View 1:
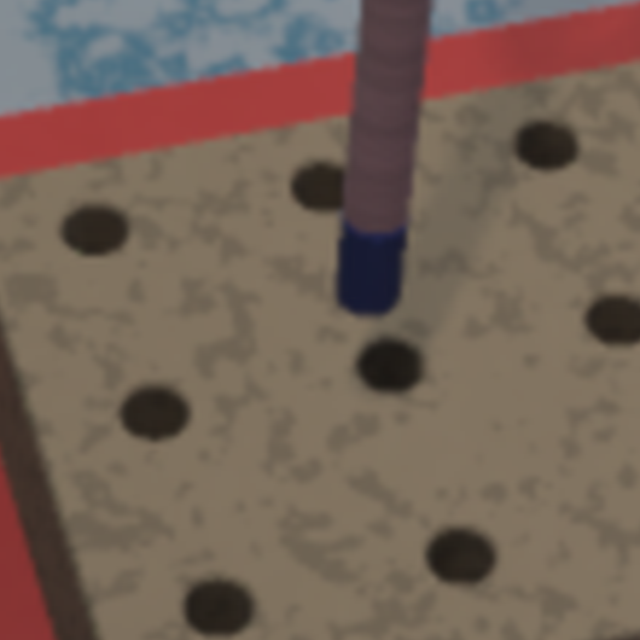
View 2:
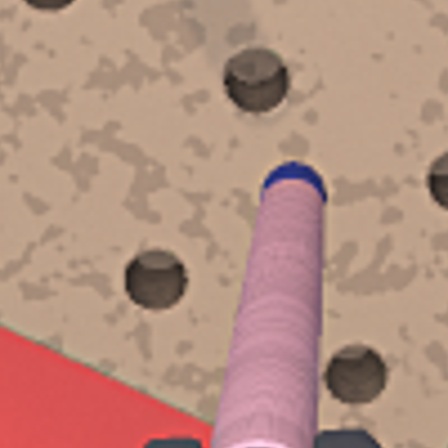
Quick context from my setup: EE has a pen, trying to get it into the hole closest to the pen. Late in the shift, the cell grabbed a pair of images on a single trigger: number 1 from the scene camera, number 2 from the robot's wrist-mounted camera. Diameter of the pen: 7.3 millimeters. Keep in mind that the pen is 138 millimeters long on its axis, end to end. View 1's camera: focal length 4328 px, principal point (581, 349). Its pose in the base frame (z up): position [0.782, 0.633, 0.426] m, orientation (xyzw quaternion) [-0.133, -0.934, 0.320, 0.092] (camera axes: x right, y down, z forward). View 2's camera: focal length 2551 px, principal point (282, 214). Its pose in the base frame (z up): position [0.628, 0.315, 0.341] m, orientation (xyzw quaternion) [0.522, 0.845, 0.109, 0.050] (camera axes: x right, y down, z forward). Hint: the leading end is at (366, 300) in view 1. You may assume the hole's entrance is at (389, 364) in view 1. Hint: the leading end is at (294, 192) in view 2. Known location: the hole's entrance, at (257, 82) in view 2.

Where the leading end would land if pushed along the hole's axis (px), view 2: (287, 151)
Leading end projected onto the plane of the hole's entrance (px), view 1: (357, 422)
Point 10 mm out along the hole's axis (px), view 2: (258, 98)
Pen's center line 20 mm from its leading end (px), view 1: (380, 167)
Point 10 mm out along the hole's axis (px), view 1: (394, 309)
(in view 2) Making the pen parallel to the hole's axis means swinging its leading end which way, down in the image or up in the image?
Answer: Up
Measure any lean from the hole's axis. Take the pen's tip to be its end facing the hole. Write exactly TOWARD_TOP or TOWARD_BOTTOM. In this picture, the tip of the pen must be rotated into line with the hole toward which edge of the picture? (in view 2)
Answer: TOWARD_TOP
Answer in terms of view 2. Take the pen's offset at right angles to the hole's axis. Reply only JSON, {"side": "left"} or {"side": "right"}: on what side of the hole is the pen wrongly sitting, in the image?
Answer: {"side": "right"}
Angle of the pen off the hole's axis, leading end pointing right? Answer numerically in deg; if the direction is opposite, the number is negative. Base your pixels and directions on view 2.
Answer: 3
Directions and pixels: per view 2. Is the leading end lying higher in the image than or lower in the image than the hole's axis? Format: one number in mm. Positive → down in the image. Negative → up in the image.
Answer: 8.5
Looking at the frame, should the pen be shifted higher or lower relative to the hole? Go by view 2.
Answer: Higher
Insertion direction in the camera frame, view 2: [-0.03, -0.24, 0.97]
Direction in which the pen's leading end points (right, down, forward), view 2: [0.02, -0.16, 0.99]
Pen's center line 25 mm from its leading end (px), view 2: (289, 229)
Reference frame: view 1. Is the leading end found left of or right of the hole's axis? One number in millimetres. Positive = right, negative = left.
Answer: -3.1
